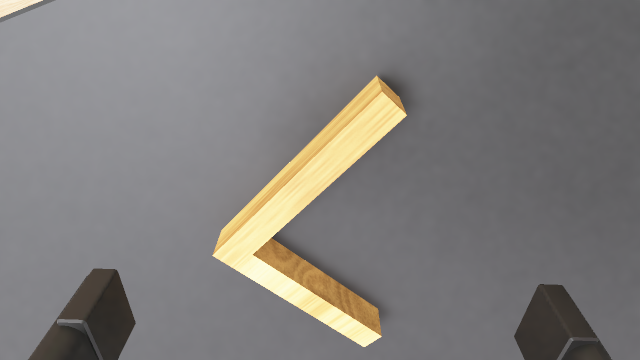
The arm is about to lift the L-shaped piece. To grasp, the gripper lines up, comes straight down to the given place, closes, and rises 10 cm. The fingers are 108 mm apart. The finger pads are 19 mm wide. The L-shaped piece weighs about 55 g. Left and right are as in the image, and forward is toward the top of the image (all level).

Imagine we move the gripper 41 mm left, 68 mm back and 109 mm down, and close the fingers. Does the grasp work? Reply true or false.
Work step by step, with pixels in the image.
Open fingertips: [169, 230] and [347, 236]
Their height above the table: 8 mm
Way in: clear.
The fingers overlap it by 15 mm from their tips.
Width at the pads: 34 mm
Once gripped, the pads press on it about 20° from head-on.
Weight: about 55 g
Center of mass: [306, 236], 38 mm horizontally from the middle of where it's gripped
The pads can hold that.
Answer: true

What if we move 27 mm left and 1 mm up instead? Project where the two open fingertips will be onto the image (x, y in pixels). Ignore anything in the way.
[29, 300] and [427, 314]

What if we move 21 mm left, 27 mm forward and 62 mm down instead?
[124, 113] and [415, 123]

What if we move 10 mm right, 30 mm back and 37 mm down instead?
[215, 274] and [489, 284]

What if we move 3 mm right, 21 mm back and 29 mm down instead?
[186, 273] and [482, 283]

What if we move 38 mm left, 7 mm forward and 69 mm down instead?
[105, 153] and [365, 162]

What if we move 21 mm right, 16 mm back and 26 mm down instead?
[230, 270] and [539, 281]

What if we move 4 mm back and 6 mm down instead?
[140, 290] and [511, 303]
